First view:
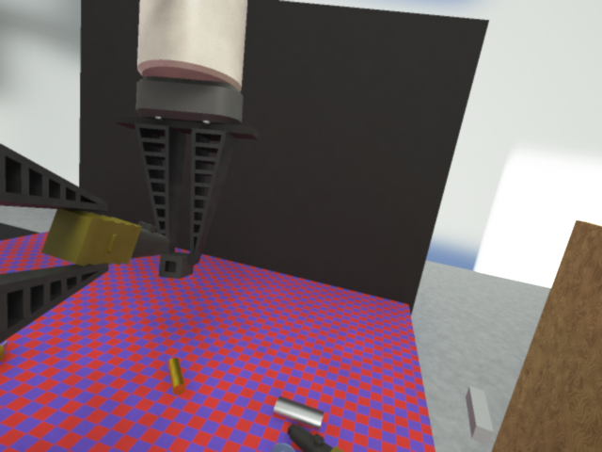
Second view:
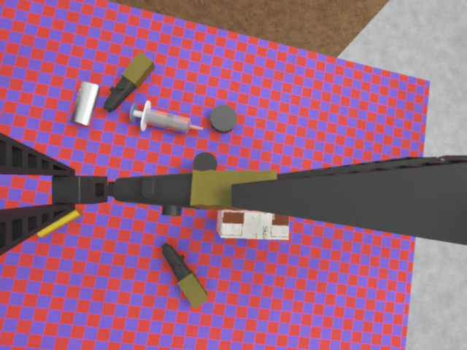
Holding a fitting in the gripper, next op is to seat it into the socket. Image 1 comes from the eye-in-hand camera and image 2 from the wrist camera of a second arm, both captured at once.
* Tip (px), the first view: (162, 244)
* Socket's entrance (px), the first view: (170, 266)
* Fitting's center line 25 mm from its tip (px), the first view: (142, 242)
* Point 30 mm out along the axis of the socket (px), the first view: (149, 272)
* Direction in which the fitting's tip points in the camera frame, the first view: [0.02, 0.07, 1.00]
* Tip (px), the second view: (111, 189)
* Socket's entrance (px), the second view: (99, 189)
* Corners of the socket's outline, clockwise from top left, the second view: (95, 182), (103, 182), (103, 195), (95, 196)
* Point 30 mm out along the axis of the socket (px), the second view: (148, 189)
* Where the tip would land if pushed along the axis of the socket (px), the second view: (80, 189)
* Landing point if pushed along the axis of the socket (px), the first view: (173, 243)
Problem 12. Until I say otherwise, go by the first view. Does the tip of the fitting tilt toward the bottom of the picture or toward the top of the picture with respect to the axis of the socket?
Down
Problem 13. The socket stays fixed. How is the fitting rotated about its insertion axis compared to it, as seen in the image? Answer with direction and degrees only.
clockwise 12 degrees
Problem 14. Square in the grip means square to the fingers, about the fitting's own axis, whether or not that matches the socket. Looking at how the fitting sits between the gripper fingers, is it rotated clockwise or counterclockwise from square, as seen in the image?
Clockwise
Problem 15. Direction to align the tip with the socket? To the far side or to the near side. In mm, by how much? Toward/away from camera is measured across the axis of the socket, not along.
Far side, 5.0 mm
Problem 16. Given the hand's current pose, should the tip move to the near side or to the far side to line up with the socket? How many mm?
Far side, 5.0 mm
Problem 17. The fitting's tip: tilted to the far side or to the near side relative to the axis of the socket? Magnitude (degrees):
Far side, 1°
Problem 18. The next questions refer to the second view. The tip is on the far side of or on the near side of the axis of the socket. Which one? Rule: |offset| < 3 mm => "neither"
Near side
